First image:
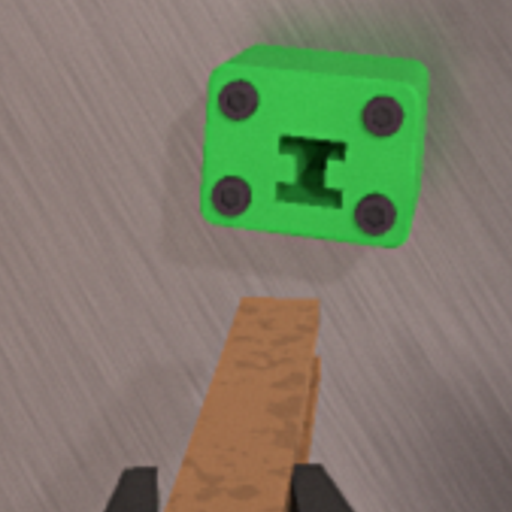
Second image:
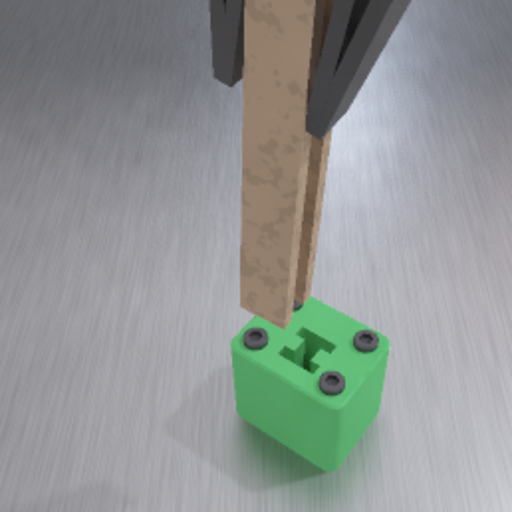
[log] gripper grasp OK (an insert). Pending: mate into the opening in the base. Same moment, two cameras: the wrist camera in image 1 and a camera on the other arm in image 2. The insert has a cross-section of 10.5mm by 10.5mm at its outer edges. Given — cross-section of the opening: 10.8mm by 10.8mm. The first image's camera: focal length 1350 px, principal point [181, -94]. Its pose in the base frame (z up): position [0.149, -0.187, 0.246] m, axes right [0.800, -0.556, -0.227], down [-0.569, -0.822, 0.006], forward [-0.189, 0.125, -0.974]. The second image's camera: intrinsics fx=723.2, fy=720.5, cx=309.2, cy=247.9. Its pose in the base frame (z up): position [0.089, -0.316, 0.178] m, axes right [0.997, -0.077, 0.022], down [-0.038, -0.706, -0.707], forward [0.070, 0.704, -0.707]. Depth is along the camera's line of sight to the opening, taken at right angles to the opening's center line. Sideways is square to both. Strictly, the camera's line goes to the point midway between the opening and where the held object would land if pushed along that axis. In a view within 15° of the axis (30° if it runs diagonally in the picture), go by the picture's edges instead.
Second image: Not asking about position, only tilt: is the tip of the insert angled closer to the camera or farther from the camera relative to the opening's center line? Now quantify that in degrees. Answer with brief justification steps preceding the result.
If it were straight, the insert would be seen about 41° from end-on
It's seen about 38° from end-on
Its tail end leans 41 - 38 = 3° closer to the camera, so its tip points farther from the camera
=> 3° farther
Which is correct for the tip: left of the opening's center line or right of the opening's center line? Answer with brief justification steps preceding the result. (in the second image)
Tip at [275, 301], opening at [307, 349]
Gap along the axis ≈ 34.4 mm
Pushed straight in, it lands at [277, 395]
Its miss has a component of 30.1 px left
Scale that way ≈ 4.08 px/mm
Offset = 30.1 / 4.08 = 7.4 mm
=> left
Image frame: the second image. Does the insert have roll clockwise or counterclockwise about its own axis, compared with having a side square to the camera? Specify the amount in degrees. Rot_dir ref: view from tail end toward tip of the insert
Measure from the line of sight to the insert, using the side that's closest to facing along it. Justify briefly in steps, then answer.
Across its tip, its midline runs from [253, 290] to [297, 312]
Square to the camera, that would run from [249, 299] to [301, 303]
So it's rolled about 28° clockwise
=> 28° clockwise
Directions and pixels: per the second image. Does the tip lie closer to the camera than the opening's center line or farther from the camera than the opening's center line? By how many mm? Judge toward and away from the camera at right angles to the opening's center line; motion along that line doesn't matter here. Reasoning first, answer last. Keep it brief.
The second image: tip at [275, 301], opening at [307, 349]
The first image: tip at [281, 336], opening at [310, 171]
Let g be the gap along the axis, d the offset away from the second image's camera, and s the offset to the right in the second image
s ≈ -7.4 mm
In the second image it looks 9.6 mm out along the axis: 0.6 g + 0.8 d + 0.03 s = 9.6
In the first image it looks 9.1 mm across the axis (right is positive): -0.9 d + 0.43 s = 9.1
Solving: g = 34.6 mm, d = -13.6 mm
=> 13.6 mm closer
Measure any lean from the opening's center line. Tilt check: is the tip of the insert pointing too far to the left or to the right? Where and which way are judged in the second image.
left
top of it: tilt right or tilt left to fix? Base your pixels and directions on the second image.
left
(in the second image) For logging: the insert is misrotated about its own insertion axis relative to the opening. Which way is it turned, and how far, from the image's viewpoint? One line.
counterclockwise 5 degrees
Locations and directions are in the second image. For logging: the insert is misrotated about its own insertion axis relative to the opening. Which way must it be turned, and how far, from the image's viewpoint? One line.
clockwise 5 degrees
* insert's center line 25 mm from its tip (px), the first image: [264, 406]
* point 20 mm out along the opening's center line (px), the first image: [292, 198]
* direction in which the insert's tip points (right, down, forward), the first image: [0.15, -0.02, 0.99]
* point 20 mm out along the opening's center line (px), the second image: [309, 297]
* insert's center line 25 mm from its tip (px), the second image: [281, 215]
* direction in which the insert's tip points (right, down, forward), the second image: [-0.08, 0.67, 0.74]
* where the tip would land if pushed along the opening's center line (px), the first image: [314, 268]
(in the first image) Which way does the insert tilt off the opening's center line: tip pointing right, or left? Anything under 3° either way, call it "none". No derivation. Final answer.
left
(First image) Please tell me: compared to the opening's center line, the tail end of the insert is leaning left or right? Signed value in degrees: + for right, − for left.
4
